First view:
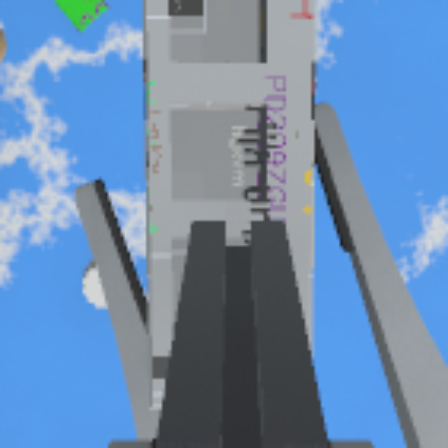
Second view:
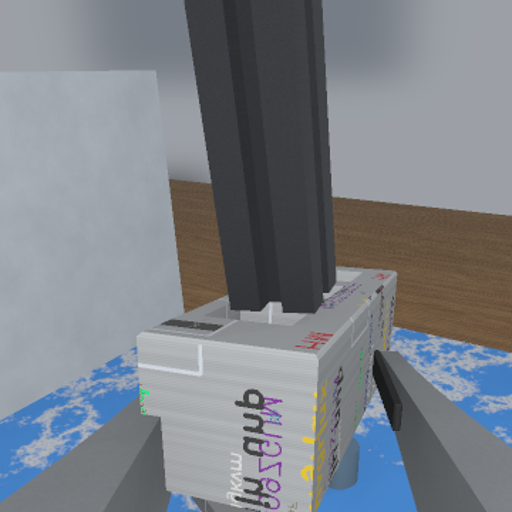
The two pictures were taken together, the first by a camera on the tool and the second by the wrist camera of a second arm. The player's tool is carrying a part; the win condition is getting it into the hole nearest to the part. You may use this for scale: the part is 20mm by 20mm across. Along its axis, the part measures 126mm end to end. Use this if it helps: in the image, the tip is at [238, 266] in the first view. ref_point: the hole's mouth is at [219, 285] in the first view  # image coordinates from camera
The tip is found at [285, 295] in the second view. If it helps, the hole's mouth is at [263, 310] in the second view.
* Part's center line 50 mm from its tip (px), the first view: [239, 333]
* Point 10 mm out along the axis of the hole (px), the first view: [221, 288]
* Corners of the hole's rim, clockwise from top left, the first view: [171, 238], [266, 238], [266, 331], [173, 332]
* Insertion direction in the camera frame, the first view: [-0.07, -0.18, 0.98]
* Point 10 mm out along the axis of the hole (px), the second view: [264, 268]
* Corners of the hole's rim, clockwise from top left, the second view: [202, 315], [240, 298], [318, 306], [291, 326]
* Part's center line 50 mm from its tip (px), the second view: [262, 56]
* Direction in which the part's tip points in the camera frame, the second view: [0.09, 0.89, 0.45]
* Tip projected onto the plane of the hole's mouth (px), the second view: [285, 308]
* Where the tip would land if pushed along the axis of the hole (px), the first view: [237, 265]
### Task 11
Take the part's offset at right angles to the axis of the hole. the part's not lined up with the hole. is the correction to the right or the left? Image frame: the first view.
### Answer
to the left
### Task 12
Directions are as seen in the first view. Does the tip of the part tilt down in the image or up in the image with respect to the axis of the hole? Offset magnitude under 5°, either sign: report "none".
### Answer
Up
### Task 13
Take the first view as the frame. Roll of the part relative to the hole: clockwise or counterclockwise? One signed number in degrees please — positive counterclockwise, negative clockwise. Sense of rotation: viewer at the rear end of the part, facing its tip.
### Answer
0.0
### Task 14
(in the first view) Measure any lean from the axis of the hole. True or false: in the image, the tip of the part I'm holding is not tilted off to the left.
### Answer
True
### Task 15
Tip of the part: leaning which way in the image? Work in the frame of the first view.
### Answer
Right
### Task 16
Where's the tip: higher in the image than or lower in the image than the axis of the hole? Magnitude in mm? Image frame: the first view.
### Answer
Higher, 4.4 mm
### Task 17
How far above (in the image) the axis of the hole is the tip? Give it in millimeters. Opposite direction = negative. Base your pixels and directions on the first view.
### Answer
4.4
